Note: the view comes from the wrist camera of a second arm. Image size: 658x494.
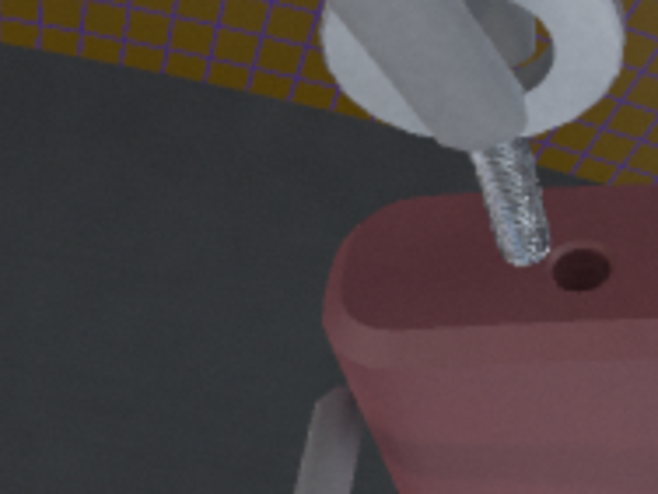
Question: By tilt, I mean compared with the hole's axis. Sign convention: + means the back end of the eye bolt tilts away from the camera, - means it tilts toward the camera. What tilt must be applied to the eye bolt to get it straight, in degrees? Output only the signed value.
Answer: +11
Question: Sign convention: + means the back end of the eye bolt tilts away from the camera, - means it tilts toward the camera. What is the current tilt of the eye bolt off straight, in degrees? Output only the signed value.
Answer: -11
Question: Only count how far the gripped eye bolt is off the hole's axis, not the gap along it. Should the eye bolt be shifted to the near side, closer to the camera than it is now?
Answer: Yes
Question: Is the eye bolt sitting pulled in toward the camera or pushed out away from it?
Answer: Pushed out away from the camera, 0.8 mm.
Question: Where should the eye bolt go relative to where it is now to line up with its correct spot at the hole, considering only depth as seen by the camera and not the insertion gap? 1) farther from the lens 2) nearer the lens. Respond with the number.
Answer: 2
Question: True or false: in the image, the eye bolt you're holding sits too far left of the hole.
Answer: True
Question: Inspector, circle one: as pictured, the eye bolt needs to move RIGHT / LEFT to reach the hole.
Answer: Right
